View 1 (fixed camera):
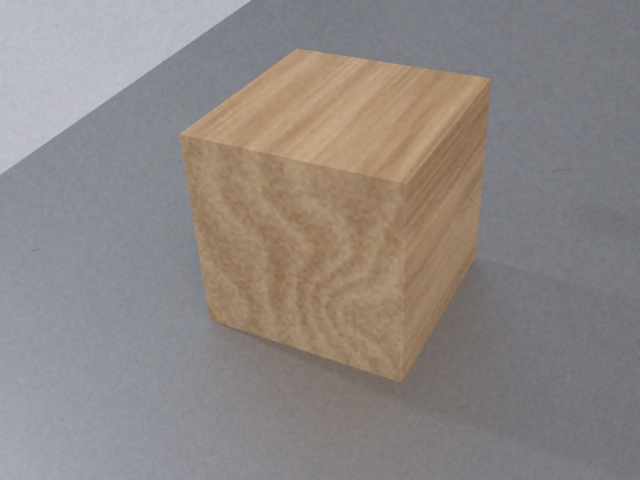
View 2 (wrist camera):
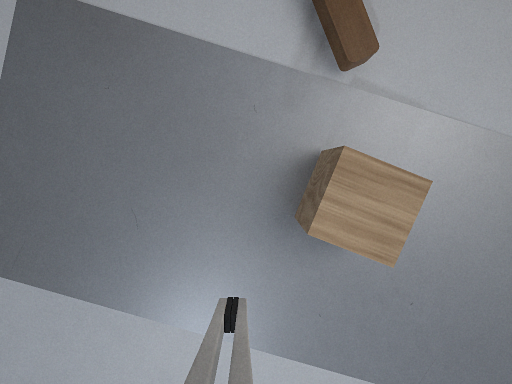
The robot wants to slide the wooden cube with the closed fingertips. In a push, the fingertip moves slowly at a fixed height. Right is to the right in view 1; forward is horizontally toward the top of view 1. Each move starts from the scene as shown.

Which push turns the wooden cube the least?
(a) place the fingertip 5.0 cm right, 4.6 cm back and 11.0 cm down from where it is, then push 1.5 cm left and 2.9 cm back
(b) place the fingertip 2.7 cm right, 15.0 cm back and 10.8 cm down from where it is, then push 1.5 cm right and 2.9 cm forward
(a)
